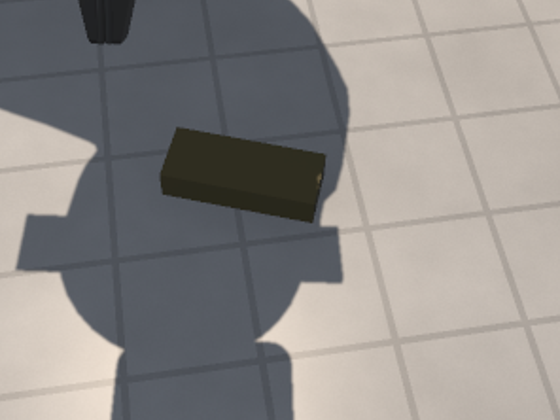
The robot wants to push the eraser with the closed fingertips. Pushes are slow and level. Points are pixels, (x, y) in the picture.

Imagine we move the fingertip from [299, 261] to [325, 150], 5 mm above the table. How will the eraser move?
It slides, and turns counterclockwise by about 55° (seen from above).
